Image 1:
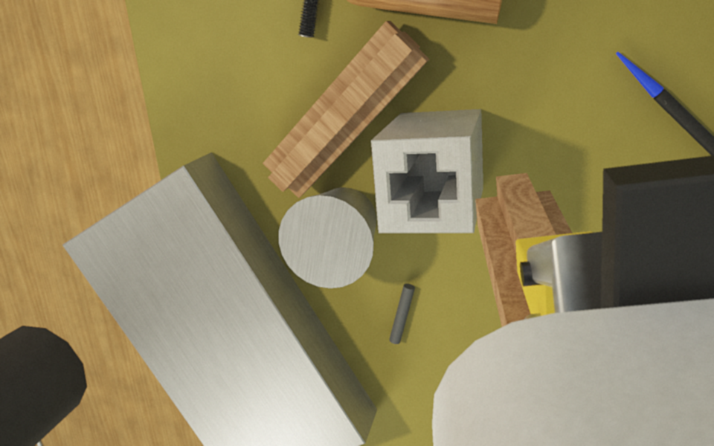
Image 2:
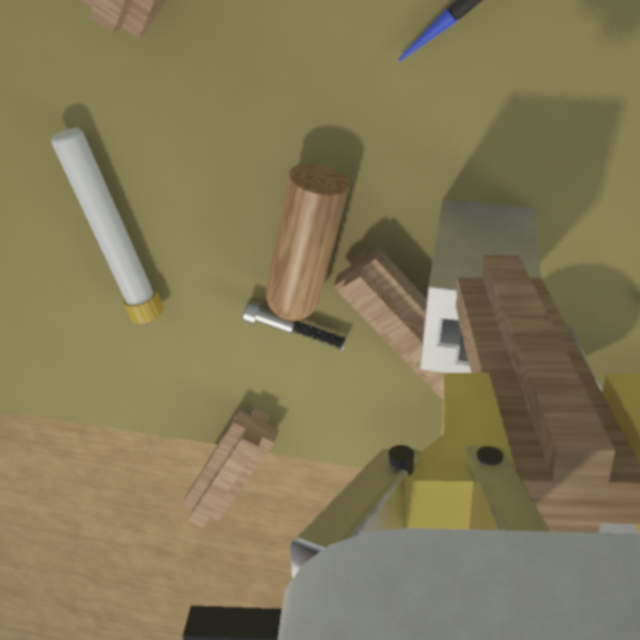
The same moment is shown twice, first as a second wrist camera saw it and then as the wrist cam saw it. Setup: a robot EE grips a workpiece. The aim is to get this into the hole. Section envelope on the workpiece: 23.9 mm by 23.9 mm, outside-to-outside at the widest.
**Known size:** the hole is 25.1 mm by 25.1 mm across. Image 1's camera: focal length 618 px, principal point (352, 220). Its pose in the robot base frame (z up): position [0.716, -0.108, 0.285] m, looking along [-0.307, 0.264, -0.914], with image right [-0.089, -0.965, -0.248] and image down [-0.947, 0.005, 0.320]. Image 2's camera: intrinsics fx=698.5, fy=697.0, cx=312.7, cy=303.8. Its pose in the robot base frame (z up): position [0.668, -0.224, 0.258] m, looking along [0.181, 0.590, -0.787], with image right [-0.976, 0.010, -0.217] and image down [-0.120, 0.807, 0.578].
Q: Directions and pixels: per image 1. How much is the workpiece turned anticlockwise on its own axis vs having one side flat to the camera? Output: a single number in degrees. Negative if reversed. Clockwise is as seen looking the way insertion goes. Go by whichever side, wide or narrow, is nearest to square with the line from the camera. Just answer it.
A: -15
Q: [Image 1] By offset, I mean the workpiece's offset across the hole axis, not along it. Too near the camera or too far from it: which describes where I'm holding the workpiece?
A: Too near the camera.
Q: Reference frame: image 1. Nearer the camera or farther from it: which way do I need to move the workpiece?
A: Farther from it.
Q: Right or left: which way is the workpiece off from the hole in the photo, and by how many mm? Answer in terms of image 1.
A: Right, 32.1 mm
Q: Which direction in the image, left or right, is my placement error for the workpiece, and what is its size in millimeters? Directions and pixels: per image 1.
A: Right, 32.1 mm
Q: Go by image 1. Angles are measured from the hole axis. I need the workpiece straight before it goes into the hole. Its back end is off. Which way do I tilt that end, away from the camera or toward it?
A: Toward the camera.
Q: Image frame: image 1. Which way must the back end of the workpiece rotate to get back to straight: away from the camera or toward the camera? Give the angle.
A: Toward the camera, 5°
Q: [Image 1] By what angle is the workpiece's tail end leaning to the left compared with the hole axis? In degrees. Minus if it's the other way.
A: -11
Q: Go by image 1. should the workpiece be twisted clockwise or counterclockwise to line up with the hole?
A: clockwise
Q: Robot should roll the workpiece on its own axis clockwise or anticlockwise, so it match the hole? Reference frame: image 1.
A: clockwise
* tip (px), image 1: (513, 208)
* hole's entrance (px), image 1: (422, 187)
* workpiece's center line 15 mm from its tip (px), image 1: (520, 228)
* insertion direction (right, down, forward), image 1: [0.25, -0.32, 0.91]
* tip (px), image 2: (497, 292)
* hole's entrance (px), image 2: (477, 337)
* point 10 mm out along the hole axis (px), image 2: (476, 355)
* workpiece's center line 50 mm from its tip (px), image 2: (533, 387)
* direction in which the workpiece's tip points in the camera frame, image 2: [0.07, -0.45, 0.89]
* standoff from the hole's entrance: 20.0 mm
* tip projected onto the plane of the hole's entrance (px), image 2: (498, 256)
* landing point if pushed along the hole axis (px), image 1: (513, 191)
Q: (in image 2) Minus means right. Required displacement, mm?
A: 5.6 mm
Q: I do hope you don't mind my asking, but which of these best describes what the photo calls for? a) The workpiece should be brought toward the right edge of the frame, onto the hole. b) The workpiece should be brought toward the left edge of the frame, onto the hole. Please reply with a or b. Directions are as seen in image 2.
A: b
